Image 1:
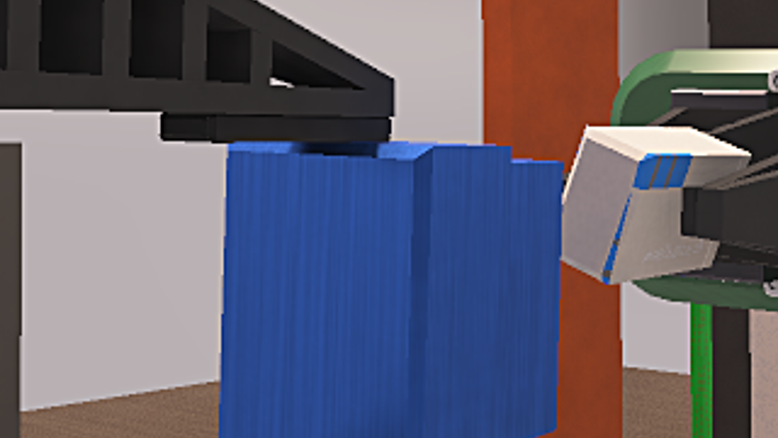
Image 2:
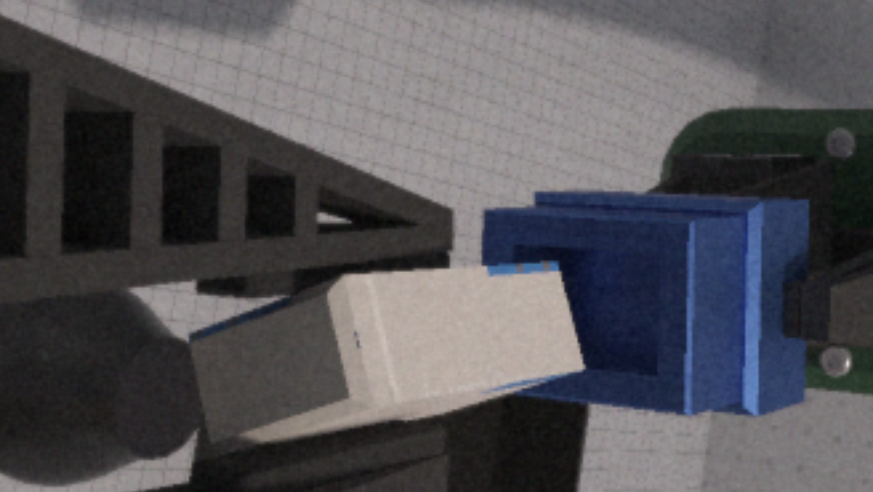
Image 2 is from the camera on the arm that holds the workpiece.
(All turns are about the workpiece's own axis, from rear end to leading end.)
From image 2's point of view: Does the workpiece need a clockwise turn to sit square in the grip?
Yes
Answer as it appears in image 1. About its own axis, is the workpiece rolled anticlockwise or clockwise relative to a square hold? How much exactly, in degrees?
Clockwise, 20°
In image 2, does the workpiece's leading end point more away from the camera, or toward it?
Away
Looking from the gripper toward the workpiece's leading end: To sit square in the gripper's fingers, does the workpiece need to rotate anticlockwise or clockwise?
Clockwise
